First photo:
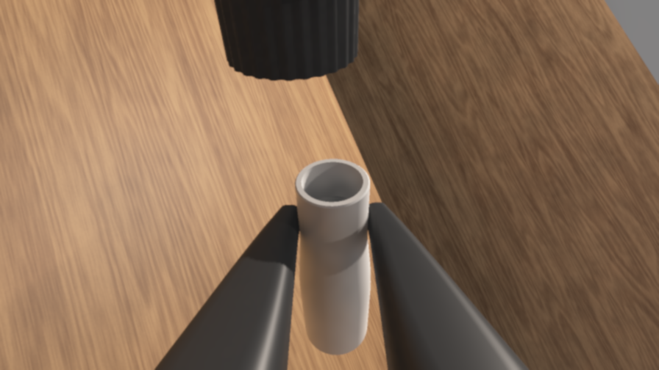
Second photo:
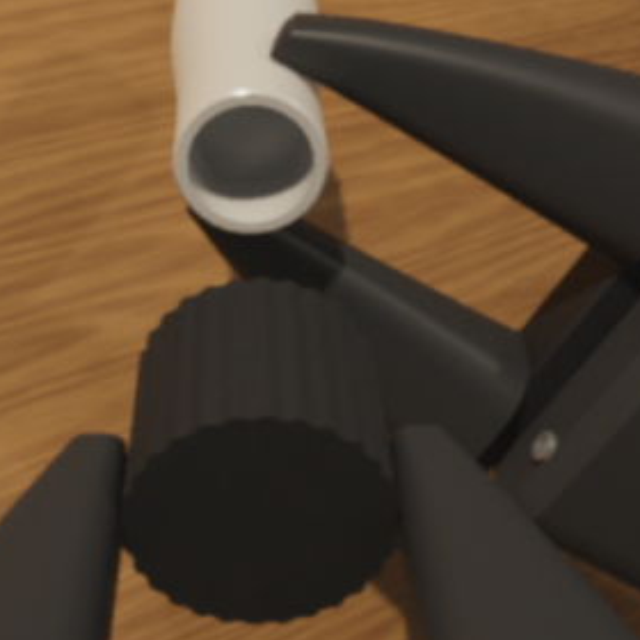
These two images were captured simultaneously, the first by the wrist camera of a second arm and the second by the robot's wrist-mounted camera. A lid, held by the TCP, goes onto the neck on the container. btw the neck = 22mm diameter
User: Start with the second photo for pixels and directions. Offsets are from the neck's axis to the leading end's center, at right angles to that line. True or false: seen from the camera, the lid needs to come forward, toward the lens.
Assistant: True
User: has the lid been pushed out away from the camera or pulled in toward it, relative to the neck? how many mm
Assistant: pushed out away from the camera, 9 mm
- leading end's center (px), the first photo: (292, 52)
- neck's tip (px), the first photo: (332, 180)
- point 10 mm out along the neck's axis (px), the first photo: (331, 152)
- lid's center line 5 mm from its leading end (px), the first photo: (290, 28)
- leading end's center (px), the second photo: (256, 379)
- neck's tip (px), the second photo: (251, 165)
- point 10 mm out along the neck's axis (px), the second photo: (252, 197)
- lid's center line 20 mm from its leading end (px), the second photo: (259, 494)
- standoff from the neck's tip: 40 mm
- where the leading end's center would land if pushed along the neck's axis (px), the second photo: (251, 221)
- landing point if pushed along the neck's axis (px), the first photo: (305, 191)
